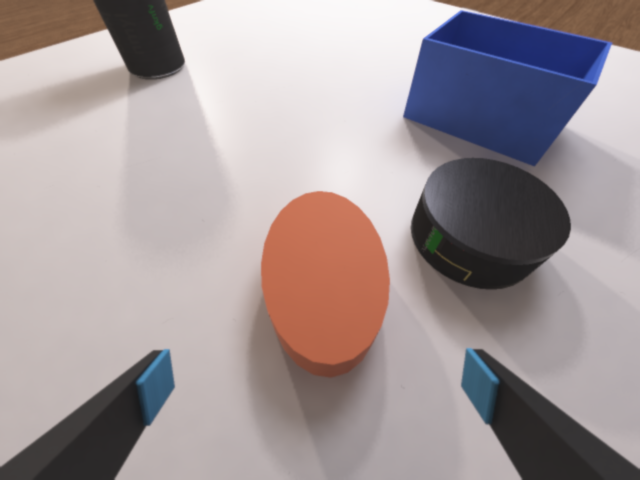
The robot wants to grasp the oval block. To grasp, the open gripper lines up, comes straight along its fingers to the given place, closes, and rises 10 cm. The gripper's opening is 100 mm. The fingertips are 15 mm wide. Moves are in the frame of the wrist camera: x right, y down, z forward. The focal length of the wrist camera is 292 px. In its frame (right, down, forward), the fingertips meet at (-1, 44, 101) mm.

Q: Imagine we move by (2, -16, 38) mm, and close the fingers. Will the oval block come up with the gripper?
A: No.

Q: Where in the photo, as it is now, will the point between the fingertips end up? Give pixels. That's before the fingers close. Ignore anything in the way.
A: (321, 297)

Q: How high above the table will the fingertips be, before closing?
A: 39 mm

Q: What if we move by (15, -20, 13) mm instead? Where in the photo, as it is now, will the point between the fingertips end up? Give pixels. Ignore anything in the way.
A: (356, 301)

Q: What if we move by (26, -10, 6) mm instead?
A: (388, 332)

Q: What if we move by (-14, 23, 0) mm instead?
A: (277, 432)

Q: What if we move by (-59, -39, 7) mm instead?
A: (157, 253)

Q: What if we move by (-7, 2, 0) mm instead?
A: (299, 374)

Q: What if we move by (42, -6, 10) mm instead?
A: (428, 340)

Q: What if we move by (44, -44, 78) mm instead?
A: (390, 239)

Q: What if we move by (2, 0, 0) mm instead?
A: (324, 367)
